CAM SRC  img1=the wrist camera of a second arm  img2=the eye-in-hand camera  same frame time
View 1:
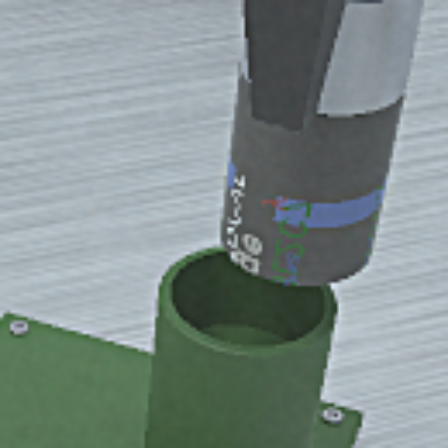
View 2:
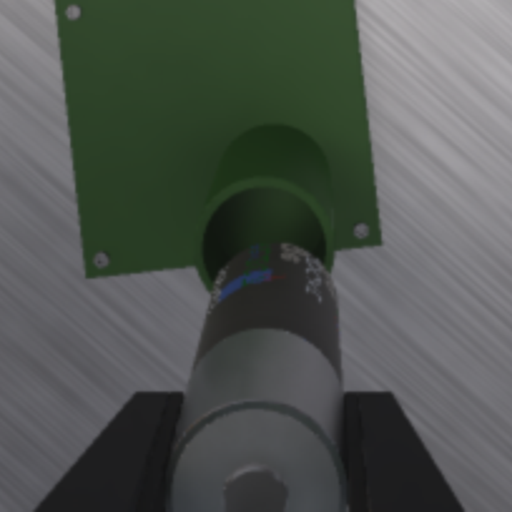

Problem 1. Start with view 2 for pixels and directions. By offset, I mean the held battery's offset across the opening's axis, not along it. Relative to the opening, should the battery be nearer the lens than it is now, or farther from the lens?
Nearer
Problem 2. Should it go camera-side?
Yes.
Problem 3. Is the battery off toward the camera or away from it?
away
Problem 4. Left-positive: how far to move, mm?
4 mm
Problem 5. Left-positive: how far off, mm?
-4 mm
